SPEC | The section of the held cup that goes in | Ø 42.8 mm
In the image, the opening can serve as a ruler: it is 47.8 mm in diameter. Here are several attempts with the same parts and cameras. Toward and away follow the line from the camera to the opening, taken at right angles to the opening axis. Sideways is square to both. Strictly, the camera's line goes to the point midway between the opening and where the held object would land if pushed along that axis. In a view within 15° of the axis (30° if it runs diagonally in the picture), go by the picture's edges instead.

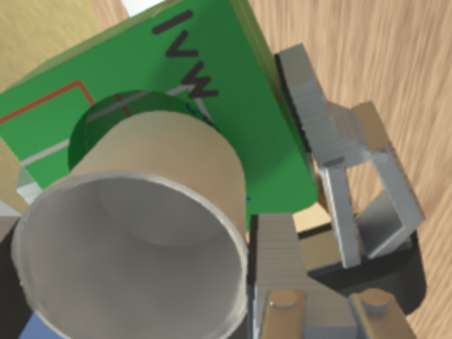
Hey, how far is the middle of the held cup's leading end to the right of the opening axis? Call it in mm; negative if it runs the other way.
6
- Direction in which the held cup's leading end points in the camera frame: [-0.01, -0.54, 0.84]
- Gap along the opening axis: 5 mm

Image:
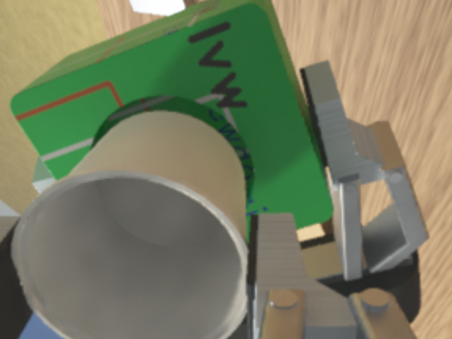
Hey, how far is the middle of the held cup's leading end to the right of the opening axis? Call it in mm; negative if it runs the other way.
0
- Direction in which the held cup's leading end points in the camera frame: [-0.01, -0.54, 0.84]
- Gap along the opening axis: 5 mm

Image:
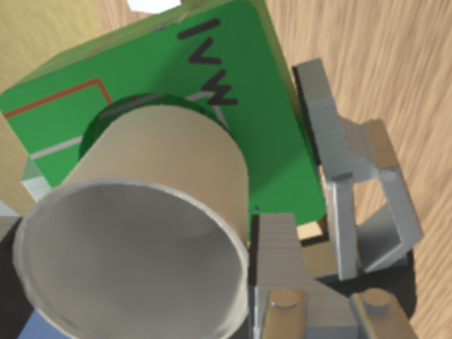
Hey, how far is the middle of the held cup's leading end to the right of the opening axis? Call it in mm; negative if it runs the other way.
3
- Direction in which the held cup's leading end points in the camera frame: [0.01, -0.59, 0.81]
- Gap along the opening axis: 4 mm

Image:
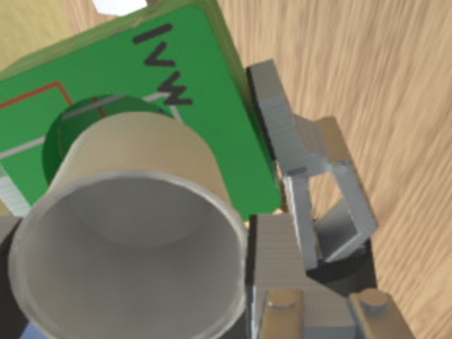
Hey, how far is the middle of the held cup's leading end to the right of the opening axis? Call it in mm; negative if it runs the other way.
7
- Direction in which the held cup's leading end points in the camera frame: [-0.19, -0.53, 0.83]
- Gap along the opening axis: 12 mm

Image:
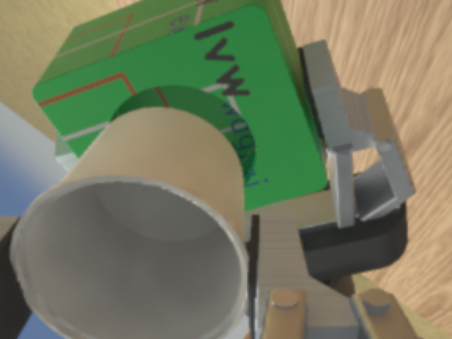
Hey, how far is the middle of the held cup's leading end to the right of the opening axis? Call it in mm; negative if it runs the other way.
-3
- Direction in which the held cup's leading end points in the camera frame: [-0.01, -0.57, 0.82]
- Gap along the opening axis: 23 mm
